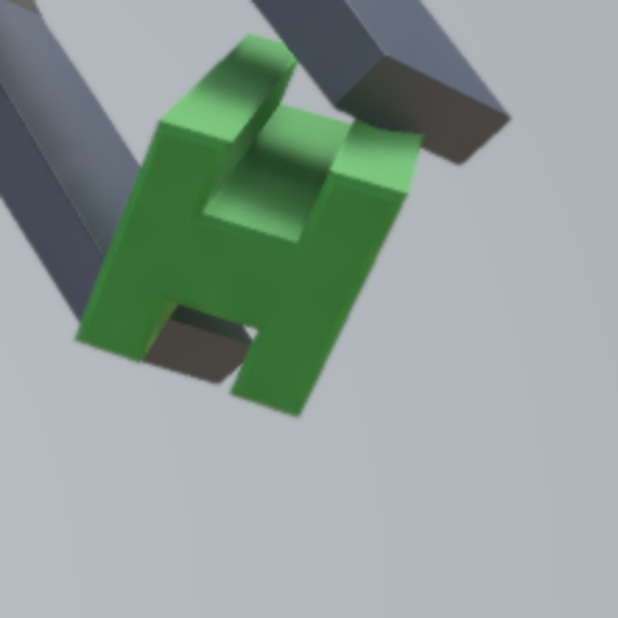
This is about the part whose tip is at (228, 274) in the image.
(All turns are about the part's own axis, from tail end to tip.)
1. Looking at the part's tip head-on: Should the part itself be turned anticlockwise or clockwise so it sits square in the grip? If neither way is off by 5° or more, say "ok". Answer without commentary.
Clockwise
